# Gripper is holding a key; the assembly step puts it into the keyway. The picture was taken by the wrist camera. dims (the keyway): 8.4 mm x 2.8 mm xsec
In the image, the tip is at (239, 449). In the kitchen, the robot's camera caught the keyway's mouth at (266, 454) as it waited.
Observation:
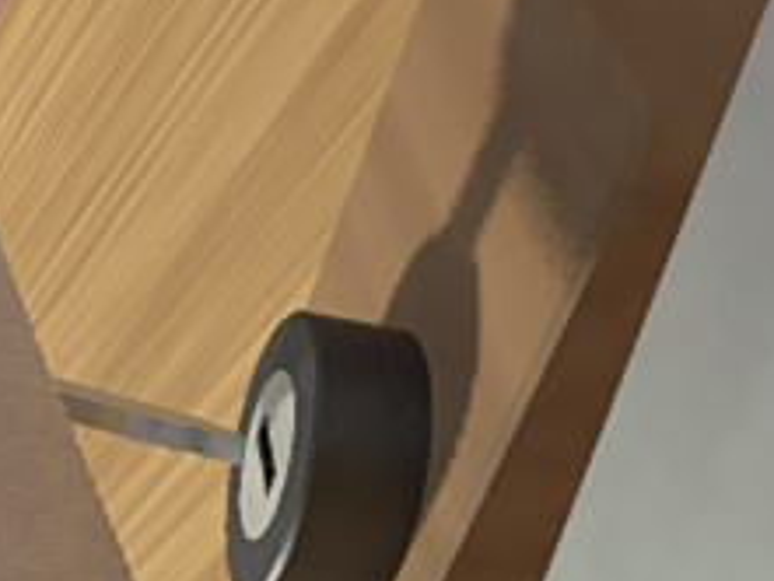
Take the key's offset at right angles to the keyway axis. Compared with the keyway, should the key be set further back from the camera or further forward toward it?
Further forward
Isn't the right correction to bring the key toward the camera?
Yes
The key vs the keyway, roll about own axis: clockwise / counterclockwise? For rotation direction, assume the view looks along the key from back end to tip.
Counterclockwise
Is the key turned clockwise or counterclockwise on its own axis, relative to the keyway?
Counterclockwise
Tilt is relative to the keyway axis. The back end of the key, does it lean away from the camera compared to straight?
No
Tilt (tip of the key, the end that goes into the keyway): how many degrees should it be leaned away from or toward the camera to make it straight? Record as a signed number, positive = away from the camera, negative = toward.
-3°
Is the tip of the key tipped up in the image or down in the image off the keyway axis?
Down
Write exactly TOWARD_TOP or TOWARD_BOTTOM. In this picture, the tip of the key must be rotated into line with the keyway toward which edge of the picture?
TOWARD_TOP
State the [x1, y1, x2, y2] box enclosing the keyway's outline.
[256, 410, 277, 500]
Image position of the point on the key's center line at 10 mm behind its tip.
(125, 417)
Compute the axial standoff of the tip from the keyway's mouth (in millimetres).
1.2
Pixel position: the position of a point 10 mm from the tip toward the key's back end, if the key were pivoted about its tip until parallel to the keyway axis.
(121, 427)
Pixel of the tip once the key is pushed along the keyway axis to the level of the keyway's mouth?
(254, 452)
